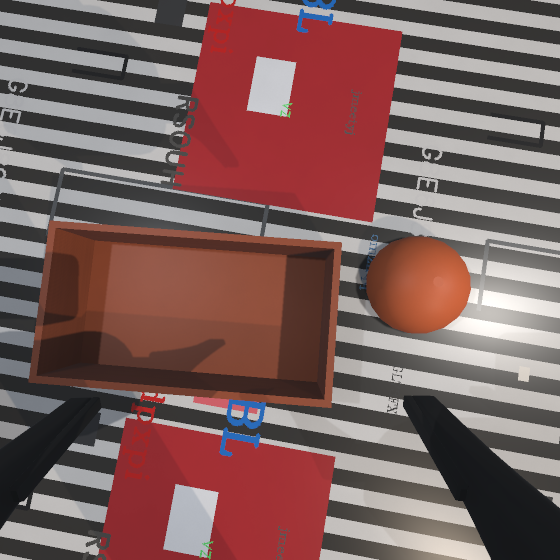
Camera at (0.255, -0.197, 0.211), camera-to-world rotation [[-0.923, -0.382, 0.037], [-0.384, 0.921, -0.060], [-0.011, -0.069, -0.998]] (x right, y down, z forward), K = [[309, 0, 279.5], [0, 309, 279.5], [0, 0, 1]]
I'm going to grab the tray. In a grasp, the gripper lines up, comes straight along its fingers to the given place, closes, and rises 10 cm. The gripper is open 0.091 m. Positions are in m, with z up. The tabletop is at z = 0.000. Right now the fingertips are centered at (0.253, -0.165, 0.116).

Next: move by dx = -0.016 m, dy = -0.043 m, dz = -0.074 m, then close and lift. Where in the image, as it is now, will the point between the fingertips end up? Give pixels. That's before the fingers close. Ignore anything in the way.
(323, 296)

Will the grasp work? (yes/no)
no

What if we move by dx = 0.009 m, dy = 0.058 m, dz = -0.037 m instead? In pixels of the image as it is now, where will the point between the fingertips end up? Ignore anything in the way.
(184, 496)

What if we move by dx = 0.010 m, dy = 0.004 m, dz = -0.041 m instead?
(235, 369)

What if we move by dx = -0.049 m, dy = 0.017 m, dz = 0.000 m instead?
(382, 524)

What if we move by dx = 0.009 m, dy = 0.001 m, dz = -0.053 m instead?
(245, 359)

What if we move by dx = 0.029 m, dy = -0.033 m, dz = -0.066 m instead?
(238, 278)

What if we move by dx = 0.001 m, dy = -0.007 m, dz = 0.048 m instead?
(226, 458)

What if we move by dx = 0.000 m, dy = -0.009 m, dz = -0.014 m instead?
(265, 363)
